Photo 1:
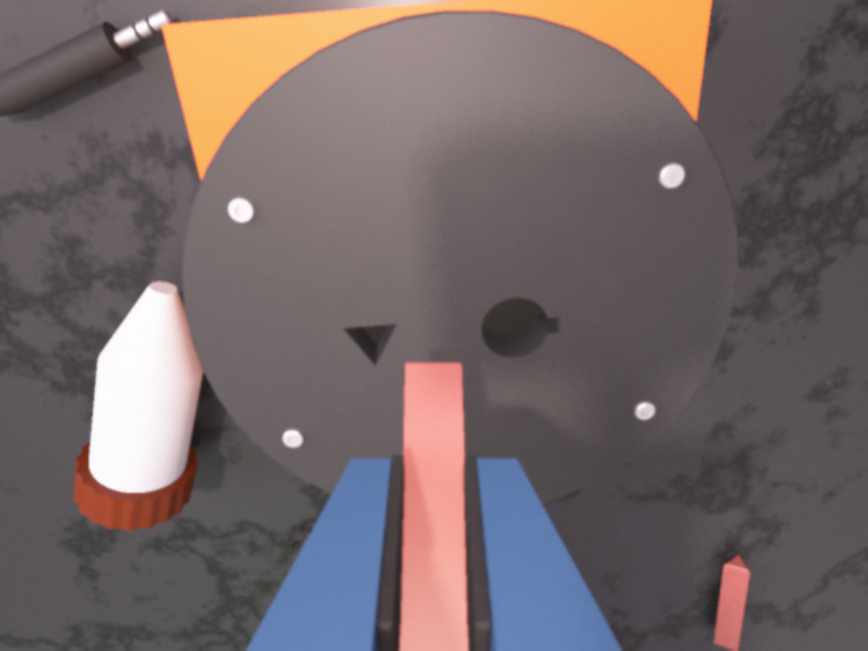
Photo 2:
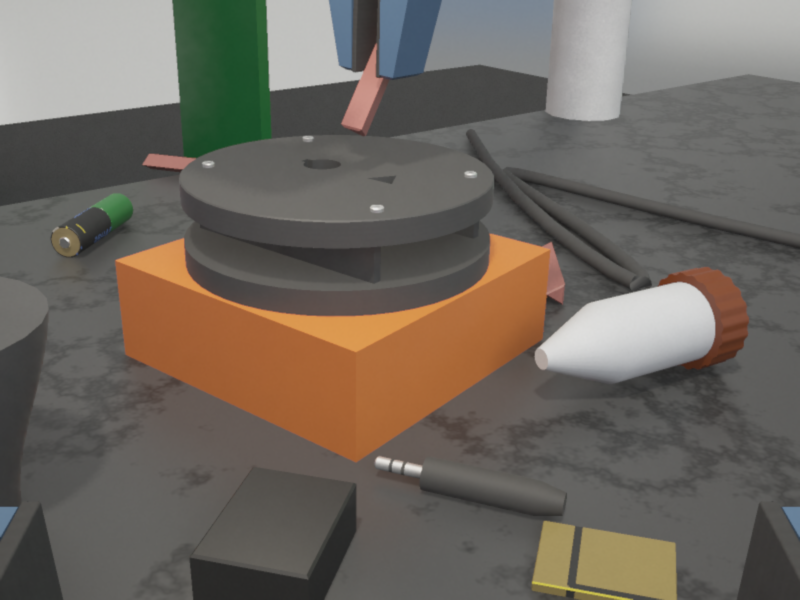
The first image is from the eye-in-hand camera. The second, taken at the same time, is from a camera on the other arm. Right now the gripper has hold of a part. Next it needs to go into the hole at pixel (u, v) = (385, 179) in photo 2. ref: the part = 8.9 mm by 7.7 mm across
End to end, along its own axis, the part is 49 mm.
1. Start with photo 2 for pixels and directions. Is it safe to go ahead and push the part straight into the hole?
No. Swing the part's rear end 22° to the left and 23° toward the viewer, pivoting on its tip. Roll it 4° anticlockwise, as seen from its rear end. Shift the part 9.5 mm to the right and 6.0 mm toward the viewer. Then push it straight in.
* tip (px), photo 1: (433, 367)
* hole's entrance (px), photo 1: (371, 339)
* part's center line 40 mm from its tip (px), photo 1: (434, 641)
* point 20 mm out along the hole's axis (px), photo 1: (364, 401)
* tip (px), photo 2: (355, 131)
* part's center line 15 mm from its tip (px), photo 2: (373, 87)
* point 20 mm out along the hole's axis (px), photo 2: (385, 116)
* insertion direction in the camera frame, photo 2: [-0.02, 0.92, 0.40]
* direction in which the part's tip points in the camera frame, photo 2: [-0.39, 0.92, -0.01]
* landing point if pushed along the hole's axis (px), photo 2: (355, 173)
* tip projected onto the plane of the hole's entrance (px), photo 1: (430, 328)
